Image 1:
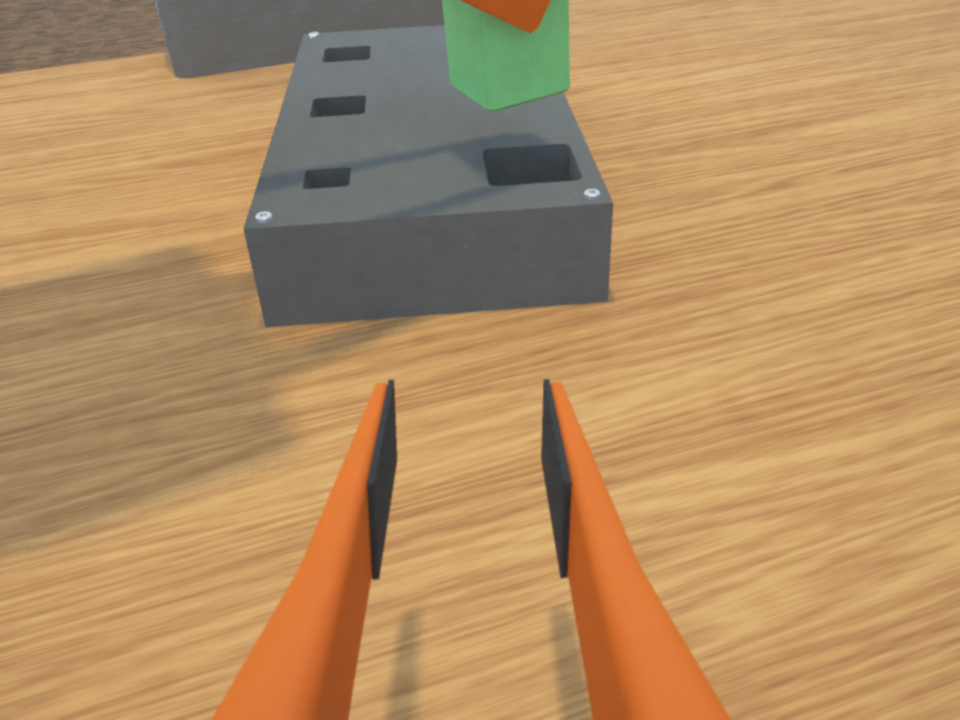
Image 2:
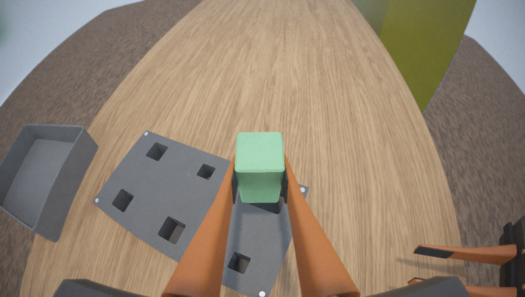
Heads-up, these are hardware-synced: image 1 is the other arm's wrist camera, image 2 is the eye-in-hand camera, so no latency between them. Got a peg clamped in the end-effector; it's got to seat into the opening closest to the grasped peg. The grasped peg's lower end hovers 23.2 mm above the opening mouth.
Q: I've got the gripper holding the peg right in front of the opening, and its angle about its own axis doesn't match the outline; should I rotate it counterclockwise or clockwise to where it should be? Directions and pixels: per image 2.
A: Rotate it 23° clockwise.
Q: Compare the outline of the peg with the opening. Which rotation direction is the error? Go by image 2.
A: Counterclockwise
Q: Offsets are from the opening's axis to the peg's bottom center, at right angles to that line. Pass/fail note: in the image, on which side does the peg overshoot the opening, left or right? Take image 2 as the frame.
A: Left
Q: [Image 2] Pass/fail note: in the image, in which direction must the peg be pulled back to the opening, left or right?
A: Right
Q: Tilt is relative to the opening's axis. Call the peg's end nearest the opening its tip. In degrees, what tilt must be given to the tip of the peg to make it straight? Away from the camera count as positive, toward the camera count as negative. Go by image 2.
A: -3°
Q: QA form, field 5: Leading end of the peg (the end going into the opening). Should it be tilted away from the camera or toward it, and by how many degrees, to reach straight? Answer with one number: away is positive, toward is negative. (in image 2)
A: -3°
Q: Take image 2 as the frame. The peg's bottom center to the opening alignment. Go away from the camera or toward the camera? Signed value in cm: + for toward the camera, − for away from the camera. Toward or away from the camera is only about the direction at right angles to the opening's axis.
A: -0.31
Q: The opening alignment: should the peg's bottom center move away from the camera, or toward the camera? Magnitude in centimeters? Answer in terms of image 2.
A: 0.31 cm away
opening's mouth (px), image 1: (530, 163)
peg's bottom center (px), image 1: (509, 88)
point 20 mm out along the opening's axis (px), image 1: (530, 104)
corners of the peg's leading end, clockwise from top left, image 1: (453, 86), (525, 66), (568, 91), (491, 112)
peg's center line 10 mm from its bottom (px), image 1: (507, 57)
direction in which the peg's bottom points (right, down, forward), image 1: [0.08, 0.78, 0.62]
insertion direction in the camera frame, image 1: [0.04, 0.81, 0.59]
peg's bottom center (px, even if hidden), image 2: (259, 186)
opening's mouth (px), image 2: (269, 195)
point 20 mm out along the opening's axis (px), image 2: (269, 184)
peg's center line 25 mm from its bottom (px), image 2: (259, 171)
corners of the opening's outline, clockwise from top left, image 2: (260, 176), (290, 186), (279, 215), (247, 203)
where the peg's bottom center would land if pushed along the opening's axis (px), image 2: (260, 198)
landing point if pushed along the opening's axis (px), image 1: (511, 157)
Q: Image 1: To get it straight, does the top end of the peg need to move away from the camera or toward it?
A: Away
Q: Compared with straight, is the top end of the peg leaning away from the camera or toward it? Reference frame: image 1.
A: Toward
